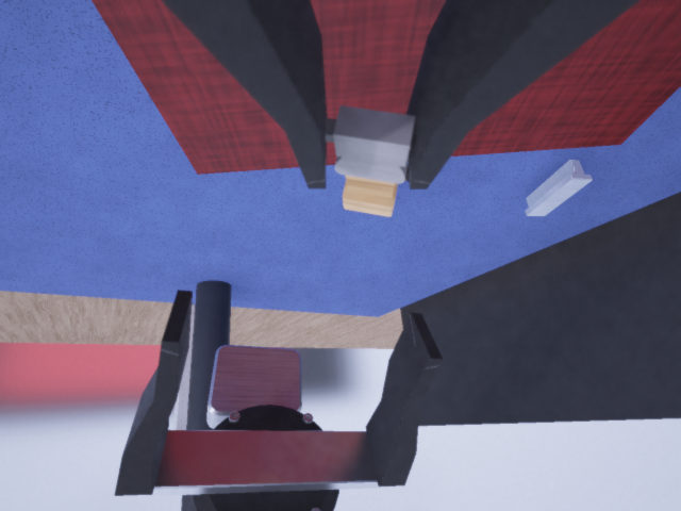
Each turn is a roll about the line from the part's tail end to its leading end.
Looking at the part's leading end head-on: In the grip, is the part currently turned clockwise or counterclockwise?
Counterclockwise
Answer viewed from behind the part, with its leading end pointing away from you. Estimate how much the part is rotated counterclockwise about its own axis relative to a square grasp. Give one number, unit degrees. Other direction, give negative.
-11.4
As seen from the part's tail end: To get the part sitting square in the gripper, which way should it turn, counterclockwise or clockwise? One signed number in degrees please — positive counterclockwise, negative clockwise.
11.4
